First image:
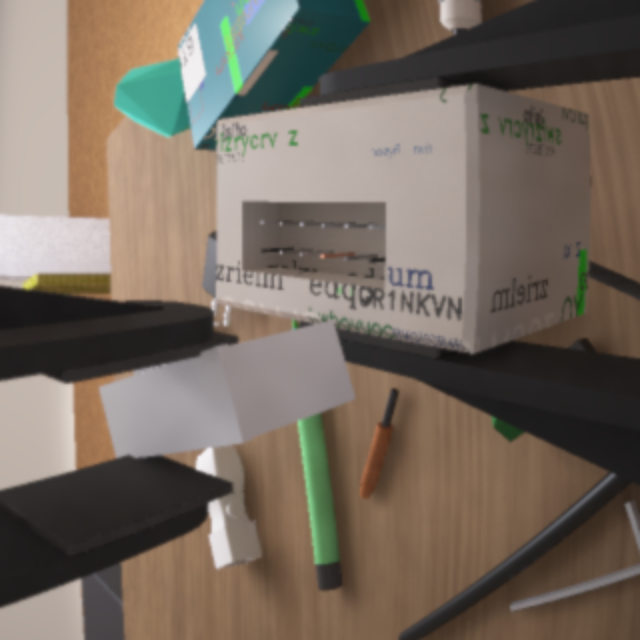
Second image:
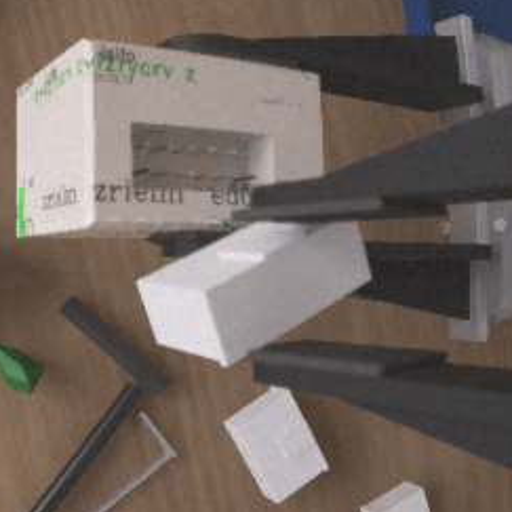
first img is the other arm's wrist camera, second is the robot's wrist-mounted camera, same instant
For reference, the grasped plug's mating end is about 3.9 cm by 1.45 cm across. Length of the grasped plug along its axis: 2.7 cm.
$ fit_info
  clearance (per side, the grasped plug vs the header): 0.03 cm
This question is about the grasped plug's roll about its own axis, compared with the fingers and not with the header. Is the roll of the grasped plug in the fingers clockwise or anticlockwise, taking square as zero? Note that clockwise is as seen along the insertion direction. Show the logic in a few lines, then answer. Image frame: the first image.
Across its leading end, its midline runs from (264, 344) to (284, 414)
Square in the fingers, that would run from (274, 343) to (274, 414)
So it's rolled about 22° anticlockwise
Final answer: anticlockwise

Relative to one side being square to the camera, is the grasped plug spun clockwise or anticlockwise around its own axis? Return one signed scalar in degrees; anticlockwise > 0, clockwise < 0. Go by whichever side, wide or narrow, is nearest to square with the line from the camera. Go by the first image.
-1

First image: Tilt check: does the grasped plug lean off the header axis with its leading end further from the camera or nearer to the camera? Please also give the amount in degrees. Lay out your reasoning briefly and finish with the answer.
If it were straight, the grasped plug would be seen about 49° from end-on
It's seen about 49° from end-on
Its back end leans 49 - 49 = 0°
Final answer: 0°

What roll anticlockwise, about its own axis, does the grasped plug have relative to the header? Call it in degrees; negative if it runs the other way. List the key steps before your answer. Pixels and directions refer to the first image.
Across its leading end, its midline runs from (264, 344) to (284, 414)
Matched to the header, that would run from (274, 343) to (274, 414)
So it's rolled about 22° anticlockwise
Final answer: 22

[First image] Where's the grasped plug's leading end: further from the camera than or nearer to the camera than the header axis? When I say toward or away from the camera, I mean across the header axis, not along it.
further

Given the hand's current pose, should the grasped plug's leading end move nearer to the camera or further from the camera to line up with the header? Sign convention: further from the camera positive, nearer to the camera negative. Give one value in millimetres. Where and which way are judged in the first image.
-7.7

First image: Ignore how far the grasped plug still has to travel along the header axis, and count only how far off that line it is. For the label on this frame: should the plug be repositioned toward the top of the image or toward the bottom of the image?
Top

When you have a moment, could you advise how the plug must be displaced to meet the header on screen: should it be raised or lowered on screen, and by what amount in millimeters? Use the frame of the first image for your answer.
Raised, 26.0 mm

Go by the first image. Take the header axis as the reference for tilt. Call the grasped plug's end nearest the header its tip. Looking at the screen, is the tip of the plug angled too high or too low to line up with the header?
Too high
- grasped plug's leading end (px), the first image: (274, 379)
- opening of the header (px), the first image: (306, 240)
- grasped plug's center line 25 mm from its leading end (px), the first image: (169, 409)
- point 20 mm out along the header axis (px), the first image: (226, 245)
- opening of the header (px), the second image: (207, 159)
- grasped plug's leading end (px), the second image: (217, 276)
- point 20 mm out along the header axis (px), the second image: (257, 147)
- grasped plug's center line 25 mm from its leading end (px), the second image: (289, 284)
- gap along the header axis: 6.1 mm
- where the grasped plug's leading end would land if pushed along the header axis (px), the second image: (202, 275)
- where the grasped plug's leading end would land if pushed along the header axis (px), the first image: (297, 374)

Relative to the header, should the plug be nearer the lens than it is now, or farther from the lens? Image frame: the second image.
Farther

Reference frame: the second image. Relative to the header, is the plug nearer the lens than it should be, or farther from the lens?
Nearer
